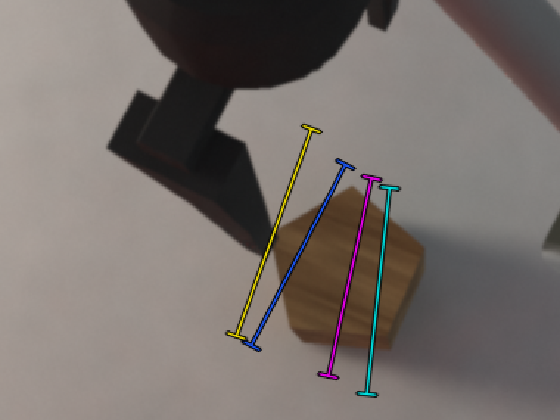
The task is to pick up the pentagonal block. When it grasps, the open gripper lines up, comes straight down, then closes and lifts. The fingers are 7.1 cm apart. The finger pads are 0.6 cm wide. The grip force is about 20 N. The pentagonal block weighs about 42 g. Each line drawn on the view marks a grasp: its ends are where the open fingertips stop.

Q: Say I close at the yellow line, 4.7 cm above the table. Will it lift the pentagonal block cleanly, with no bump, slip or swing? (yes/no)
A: no
